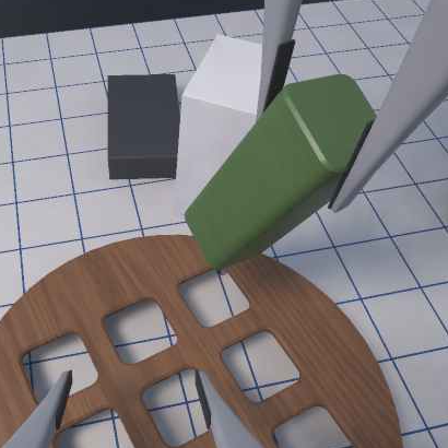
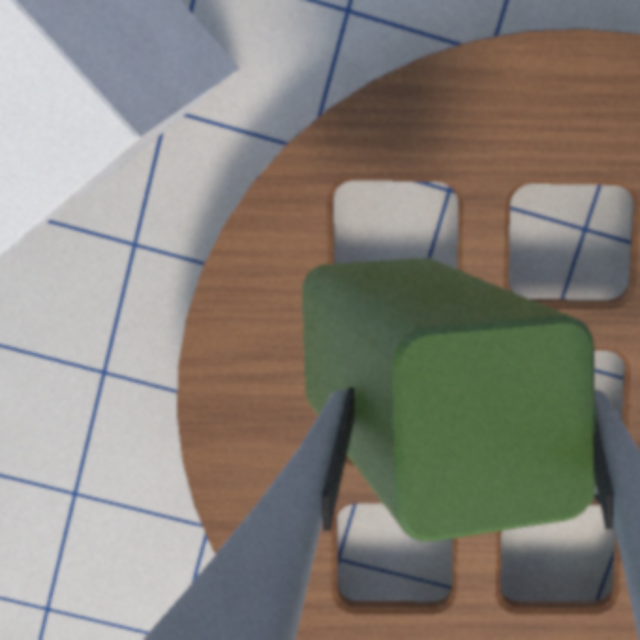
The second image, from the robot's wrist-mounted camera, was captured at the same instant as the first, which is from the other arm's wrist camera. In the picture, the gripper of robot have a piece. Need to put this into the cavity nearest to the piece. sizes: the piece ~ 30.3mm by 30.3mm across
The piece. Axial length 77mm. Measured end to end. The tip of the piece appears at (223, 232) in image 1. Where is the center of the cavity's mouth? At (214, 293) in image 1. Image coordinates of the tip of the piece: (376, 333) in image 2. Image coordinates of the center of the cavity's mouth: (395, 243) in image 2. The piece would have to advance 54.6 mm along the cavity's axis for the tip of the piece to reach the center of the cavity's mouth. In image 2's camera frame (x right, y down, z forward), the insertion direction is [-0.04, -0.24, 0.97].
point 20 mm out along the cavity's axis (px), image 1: (219, 273)
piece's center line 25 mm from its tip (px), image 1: (251, 205)
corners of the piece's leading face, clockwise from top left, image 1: (182, 213), (233, 197), (263, 251), (212, 271)
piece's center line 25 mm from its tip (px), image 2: (407, 356)
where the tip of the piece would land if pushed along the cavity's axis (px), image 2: (394, 254)
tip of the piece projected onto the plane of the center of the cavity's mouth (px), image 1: (209, 295)
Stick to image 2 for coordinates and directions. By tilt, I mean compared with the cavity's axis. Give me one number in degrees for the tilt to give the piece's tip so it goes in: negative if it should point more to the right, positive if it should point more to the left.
-15°
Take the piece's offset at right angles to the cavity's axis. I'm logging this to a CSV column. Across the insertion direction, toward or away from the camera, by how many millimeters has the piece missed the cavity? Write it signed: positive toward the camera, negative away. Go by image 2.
-2.9
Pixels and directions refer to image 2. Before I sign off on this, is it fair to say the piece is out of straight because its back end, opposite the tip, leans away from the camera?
No
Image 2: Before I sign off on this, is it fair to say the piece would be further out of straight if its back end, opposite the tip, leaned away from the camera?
No
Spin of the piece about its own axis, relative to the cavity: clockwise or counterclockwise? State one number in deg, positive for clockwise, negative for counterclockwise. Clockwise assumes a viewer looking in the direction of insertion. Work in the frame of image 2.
-1
